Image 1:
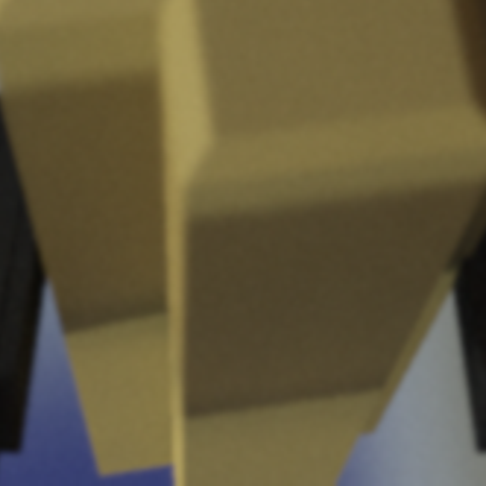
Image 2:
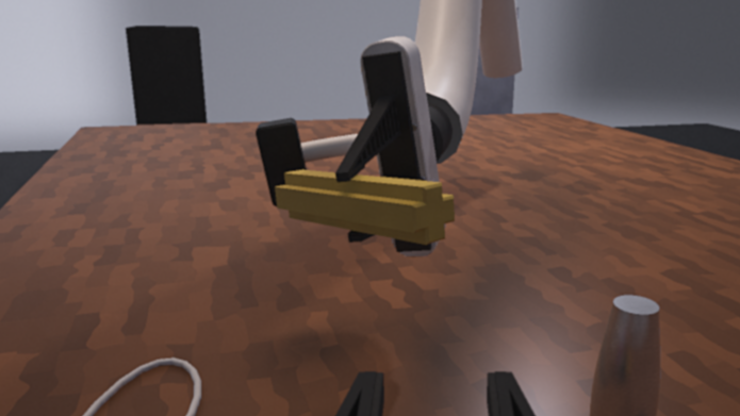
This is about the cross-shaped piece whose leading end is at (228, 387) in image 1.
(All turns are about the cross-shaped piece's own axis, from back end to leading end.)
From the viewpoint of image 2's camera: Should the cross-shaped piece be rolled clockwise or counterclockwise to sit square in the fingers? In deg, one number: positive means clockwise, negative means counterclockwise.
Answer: -8

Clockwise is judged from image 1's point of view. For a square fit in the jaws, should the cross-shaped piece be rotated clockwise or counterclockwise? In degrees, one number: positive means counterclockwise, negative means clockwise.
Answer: -8

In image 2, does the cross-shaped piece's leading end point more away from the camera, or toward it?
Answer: toward

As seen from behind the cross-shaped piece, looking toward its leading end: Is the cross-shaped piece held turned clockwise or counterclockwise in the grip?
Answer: counterclockwise
